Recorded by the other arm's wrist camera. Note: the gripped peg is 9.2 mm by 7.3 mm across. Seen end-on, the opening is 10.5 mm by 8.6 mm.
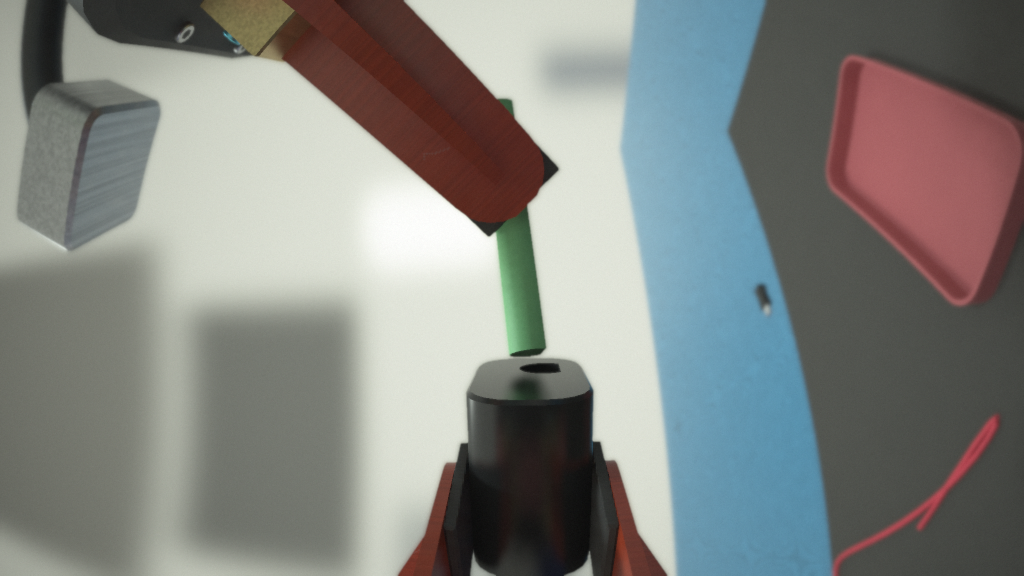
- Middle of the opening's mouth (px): [544, 367]
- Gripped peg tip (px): [531, 353]
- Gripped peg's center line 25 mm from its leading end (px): [517, 241]
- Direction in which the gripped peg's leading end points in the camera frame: [0.11, 0.95, -0.30]
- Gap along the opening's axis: 3.6 mm
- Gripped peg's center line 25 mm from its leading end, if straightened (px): [529, 231]
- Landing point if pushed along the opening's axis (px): [531, 370]
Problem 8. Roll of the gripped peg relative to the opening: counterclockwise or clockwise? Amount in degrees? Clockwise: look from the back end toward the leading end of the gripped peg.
Counterclockwise, 10 deg
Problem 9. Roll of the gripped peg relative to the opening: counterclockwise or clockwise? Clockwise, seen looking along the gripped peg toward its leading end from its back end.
Counterclockwise
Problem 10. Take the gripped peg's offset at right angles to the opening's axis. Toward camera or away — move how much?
2.0 mm away from the camera.
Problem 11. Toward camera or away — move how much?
2.0 mm away from the camera.
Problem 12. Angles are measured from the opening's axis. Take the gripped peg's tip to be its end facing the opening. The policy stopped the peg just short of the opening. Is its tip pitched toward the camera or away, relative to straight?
Its tip is pitched toward the camera.
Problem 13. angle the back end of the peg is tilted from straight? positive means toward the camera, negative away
-20°
